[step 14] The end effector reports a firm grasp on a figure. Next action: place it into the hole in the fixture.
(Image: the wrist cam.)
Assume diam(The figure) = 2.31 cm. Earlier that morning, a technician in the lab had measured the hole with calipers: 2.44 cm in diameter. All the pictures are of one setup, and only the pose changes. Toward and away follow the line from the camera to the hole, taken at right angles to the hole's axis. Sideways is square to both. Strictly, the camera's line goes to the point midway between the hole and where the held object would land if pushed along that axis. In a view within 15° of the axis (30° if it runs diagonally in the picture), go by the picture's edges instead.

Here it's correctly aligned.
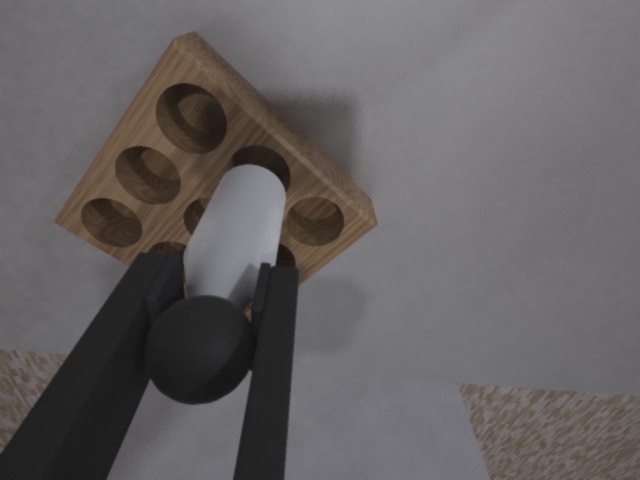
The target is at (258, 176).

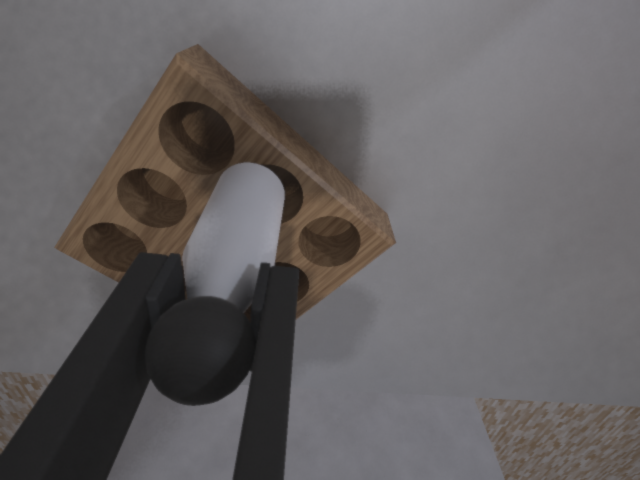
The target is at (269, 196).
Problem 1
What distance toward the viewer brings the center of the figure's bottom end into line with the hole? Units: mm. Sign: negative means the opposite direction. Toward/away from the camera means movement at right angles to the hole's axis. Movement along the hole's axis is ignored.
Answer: -1

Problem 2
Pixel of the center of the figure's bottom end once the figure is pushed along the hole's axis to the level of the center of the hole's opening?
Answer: (252, 188)

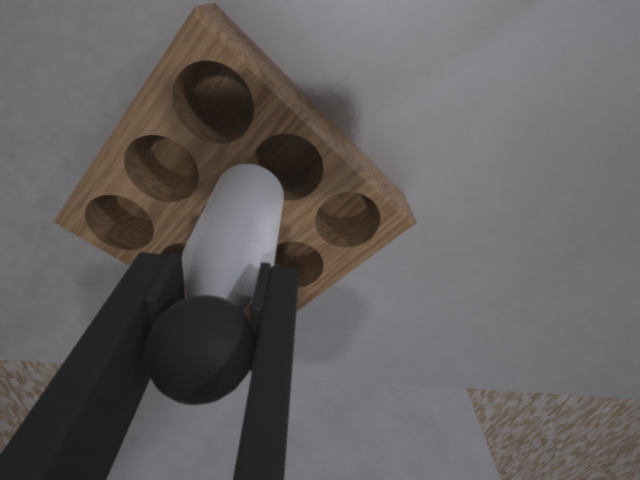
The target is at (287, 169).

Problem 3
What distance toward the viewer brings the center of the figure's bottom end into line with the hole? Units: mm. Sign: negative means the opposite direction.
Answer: 12

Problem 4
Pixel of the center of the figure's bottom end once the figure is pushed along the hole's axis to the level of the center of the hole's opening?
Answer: (251, 191)

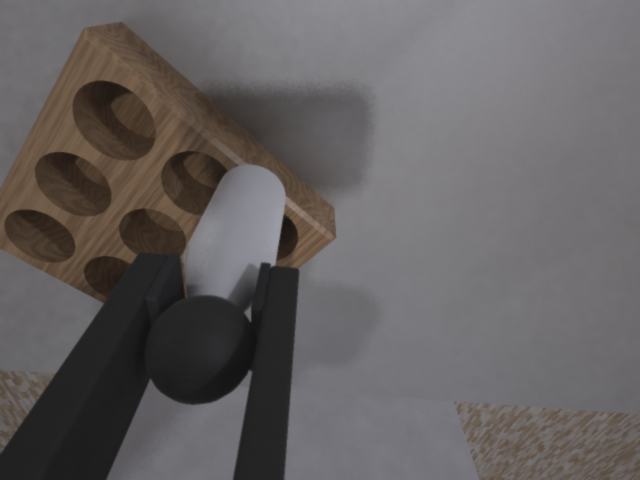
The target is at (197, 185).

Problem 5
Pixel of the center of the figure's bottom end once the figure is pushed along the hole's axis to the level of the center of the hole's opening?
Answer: (252, 195)

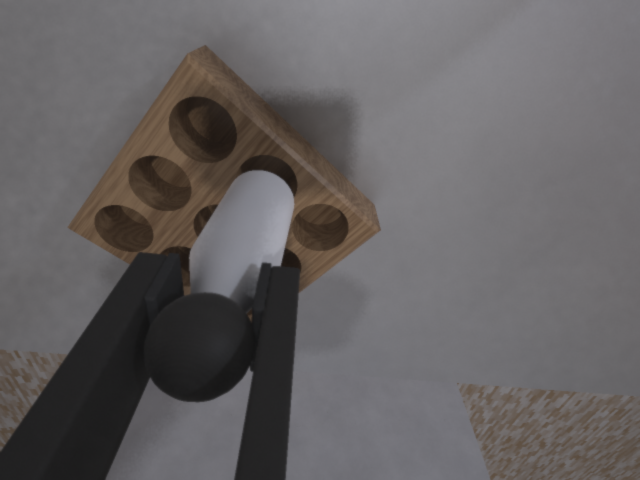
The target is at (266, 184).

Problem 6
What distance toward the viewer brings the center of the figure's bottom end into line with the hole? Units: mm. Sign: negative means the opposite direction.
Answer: -3

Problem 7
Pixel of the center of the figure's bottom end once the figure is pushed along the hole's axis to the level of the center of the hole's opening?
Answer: (267, 178)

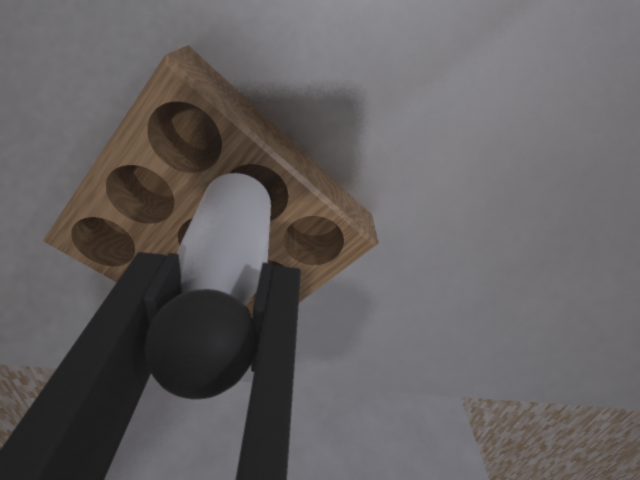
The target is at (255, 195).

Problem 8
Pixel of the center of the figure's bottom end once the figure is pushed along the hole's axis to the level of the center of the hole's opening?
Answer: (241, 194)

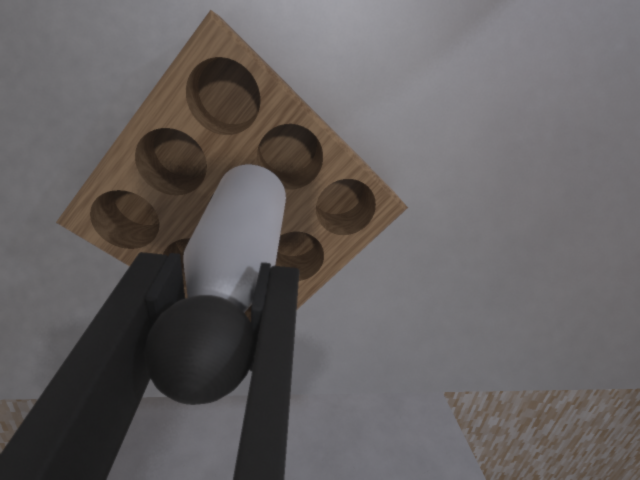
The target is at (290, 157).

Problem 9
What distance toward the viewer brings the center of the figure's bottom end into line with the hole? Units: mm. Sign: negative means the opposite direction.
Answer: 11

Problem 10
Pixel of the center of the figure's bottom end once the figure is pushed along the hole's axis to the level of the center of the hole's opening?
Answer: (254, 184)
